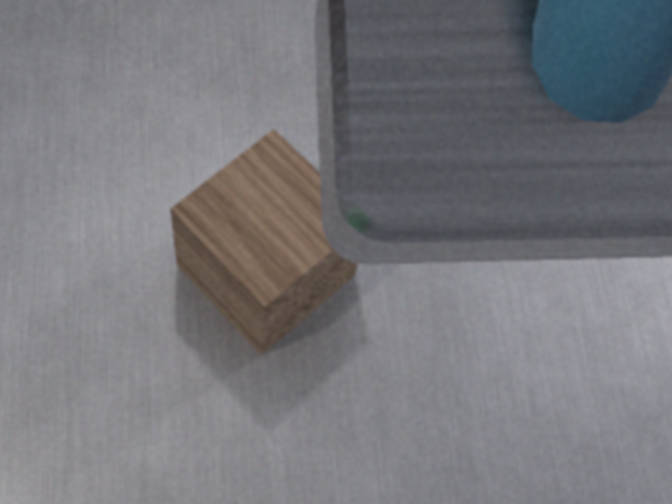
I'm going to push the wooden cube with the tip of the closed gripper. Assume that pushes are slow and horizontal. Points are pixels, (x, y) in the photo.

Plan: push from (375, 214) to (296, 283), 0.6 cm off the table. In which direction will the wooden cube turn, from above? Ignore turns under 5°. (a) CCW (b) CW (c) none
b
